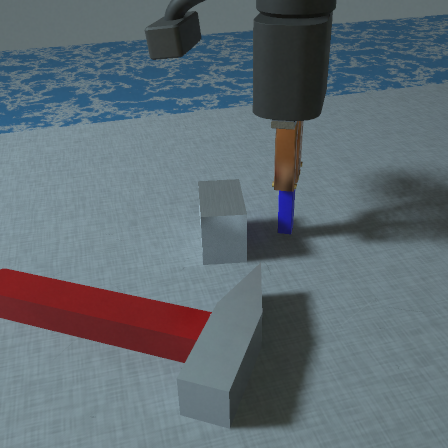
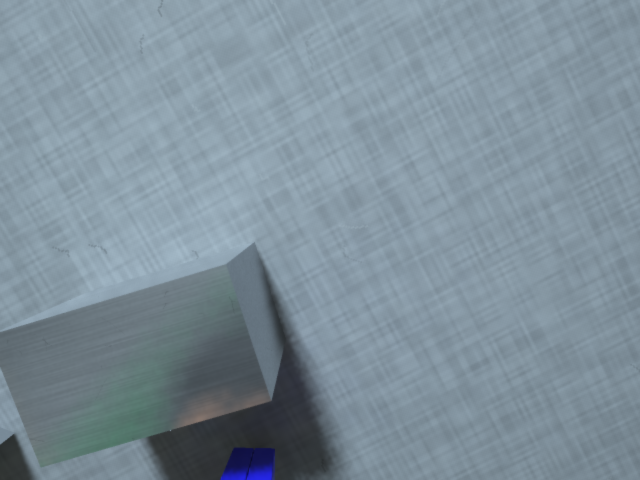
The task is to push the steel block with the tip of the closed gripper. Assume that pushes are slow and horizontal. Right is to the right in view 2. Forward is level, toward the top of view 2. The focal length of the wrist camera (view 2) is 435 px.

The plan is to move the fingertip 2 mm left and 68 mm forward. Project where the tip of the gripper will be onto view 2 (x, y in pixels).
[242, 267]

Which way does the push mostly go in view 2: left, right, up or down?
up

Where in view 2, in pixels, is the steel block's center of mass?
[163, 337]

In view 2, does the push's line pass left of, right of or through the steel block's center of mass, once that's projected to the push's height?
Right of it

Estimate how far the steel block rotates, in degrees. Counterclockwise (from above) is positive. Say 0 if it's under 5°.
50
